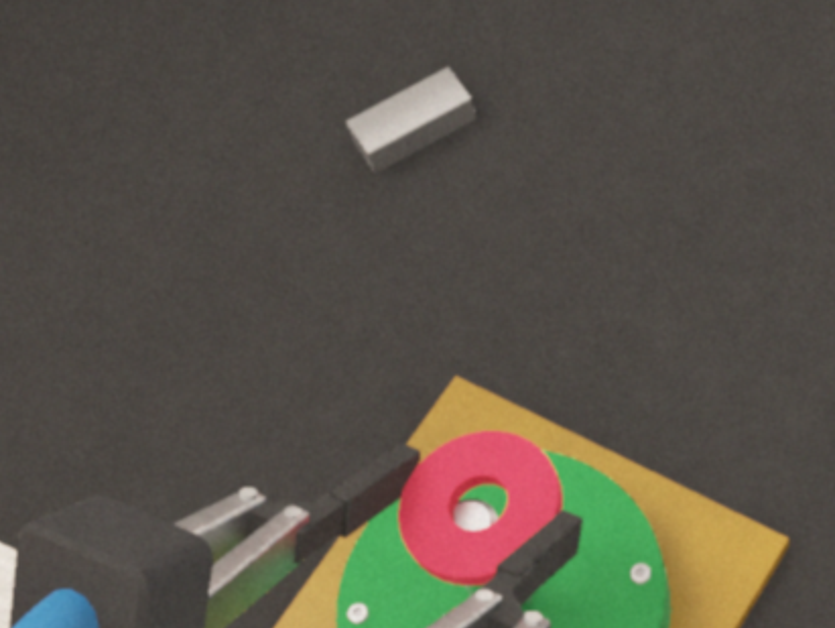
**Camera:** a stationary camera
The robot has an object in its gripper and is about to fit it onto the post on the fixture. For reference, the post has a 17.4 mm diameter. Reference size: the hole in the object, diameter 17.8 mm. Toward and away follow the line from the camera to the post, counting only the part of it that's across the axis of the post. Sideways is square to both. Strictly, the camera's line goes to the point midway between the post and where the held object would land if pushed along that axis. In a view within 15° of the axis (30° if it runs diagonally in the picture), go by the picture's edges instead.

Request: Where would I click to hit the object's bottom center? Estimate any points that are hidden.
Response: [483, 511]
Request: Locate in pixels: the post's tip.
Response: [467, 522]
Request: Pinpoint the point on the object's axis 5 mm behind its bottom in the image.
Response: [478, 503]
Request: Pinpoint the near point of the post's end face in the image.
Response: [475, 540]
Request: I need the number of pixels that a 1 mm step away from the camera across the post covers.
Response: 3.0
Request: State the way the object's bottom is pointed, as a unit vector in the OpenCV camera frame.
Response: [0.17, 0.53, 0.83]
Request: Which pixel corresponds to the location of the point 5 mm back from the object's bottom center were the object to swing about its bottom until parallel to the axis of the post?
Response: [480, 503]
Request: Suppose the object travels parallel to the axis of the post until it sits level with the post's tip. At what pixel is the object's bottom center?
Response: [485, 515]
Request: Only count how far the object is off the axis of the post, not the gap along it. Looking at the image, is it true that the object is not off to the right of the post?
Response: No
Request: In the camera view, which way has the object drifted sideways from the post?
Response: To the right
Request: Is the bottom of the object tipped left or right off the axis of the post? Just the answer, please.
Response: right
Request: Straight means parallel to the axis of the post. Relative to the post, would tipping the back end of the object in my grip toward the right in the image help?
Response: Yes
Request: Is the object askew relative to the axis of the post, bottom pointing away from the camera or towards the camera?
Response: towards
